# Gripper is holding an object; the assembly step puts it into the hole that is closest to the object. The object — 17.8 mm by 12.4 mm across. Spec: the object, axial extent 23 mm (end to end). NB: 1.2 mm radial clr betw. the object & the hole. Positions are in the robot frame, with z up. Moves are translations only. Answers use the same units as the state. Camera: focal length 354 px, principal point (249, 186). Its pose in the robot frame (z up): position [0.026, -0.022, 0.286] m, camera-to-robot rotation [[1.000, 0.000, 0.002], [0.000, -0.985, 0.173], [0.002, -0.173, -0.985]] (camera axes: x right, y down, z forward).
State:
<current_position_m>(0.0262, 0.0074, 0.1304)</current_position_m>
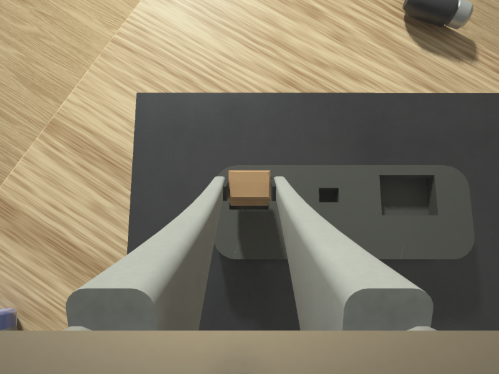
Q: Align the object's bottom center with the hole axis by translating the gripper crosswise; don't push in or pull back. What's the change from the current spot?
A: (0.0000, 0.0001, 0.0000)
